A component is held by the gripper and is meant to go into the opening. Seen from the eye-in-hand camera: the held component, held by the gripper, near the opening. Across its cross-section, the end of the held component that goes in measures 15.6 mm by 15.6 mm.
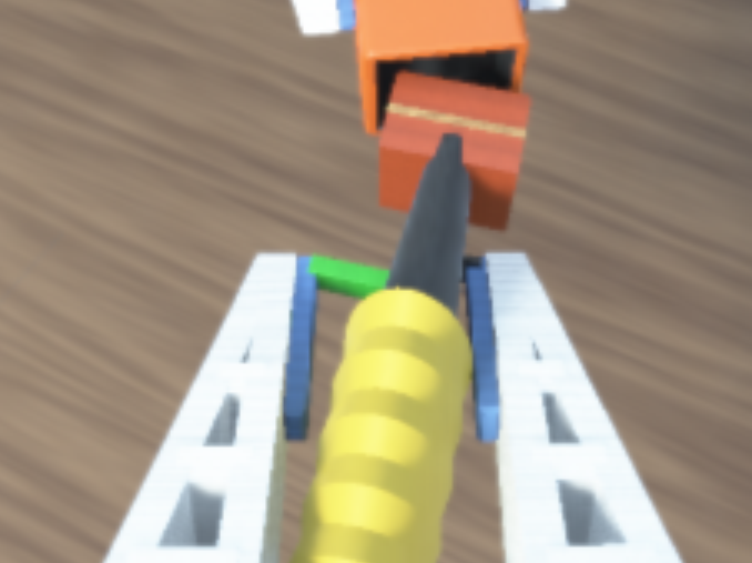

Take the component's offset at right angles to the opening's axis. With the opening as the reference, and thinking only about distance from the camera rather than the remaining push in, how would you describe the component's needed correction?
Closer to the camera
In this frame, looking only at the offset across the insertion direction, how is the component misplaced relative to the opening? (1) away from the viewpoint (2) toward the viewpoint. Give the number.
1
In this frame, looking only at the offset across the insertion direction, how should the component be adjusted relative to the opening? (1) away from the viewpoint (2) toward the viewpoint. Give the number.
2
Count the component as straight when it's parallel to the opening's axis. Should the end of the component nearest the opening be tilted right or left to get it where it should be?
left
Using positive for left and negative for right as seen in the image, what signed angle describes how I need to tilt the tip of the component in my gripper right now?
18°
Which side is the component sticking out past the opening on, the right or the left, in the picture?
right
